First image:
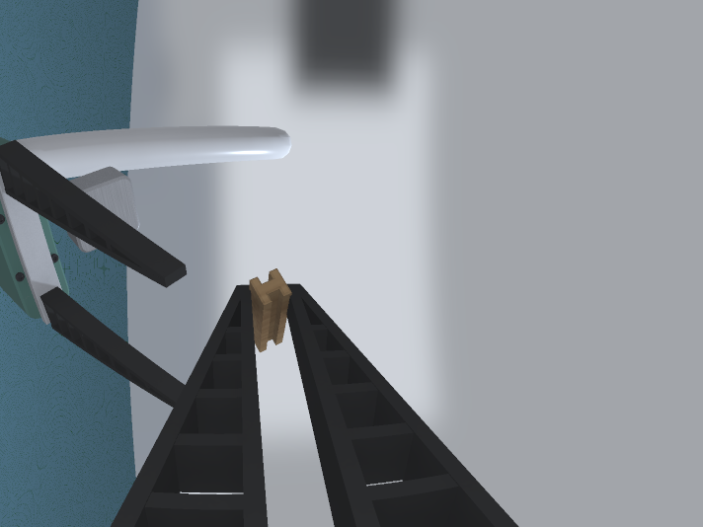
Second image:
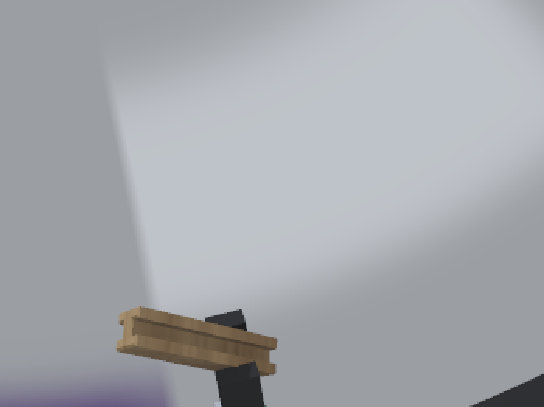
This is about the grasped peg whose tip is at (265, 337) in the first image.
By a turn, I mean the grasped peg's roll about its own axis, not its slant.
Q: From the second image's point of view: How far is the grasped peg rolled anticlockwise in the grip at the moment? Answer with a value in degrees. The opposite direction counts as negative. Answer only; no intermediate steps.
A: -25.1

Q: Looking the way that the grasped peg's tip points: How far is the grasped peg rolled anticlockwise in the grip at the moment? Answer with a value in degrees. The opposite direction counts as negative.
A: 25.1

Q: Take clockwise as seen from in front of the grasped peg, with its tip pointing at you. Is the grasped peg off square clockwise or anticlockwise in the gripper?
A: Clockwise

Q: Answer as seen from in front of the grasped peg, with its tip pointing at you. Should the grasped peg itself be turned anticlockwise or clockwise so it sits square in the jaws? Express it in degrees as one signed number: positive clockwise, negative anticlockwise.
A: -25.1
